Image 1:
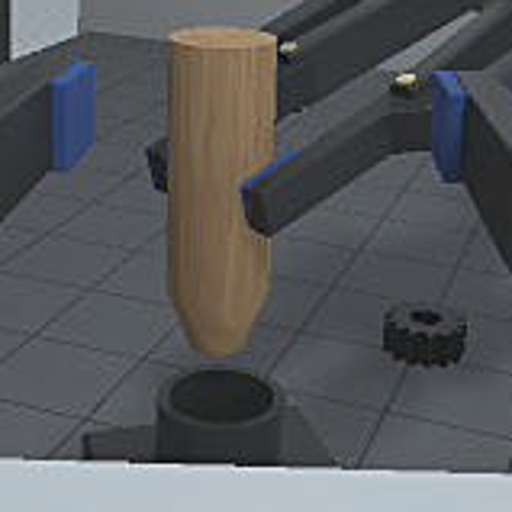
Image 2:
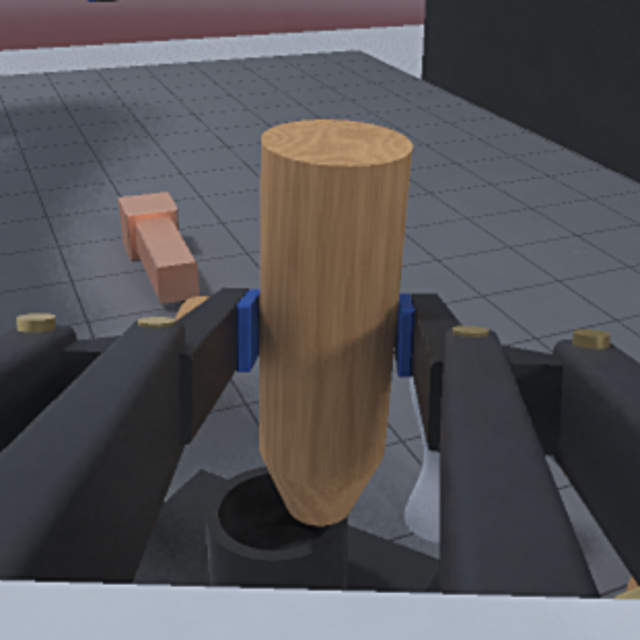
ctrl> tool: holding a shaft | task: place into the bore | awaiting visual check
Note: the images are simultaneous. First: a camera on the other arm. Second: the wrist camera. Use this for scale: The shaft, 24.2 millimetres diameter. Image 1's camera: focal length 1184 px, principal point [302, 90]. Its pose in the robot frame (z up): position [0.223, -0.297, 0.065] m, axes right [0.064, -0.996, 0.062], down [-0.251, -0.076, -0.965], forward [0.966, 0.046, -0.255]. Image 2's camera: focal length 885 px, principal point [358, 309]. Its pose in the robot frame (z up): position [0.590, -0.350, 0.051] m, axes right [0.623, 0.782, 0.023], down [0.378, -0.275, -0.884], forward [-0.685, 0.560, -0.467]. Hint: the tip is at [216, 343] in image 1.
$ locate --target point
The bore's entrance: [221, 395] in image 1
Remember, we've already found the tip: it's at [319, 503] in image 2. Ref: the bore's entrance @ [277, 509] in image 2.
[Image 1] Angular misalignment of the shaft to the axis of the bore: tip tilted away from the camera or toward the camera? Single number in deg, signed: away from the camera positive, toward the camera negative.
-1.5

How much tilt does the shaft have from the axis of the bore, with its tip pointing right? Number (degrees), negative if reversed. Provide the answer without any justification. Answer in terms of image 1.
1.4

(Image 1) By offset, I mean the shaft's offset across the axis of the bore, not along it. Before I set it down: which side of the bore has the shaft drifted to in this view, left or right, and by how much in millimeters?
Left, 1.7 millimeters

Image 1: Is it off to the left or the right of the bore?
left

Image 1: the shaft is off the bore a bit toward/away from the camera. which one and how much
away, 11.1 mm

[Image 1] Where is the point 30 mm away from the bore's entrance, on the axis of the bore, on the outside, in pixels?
[227, 275]

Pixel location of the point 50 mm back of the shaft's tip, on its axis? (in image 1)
[220, 141]

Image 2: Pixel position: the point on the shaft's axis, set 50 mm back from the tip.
[330, 277]

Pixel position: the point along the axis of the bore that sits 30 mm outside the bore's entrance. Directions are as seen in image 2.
[274, 388]

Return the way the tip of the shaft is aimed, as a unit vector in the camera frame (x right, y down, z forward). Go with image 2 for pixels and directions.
[-0.06, 0.88, 0.47]

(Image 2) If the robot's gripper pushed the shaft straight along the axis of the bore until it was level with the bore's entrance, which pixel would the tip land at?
[319, 532]

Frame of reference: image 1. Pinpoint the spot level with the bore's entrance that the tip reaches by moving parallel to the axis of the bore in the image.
[215, 371]

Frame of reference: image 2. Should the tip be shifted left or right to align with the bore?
Left

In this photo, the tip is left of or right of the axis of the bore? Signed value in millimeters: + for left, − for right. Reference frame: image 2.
-8.6

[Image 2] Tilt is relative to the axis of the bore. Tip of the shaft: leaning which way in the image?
Left

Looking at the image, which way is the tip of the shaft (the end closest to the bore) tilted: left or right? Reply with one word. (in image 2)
left
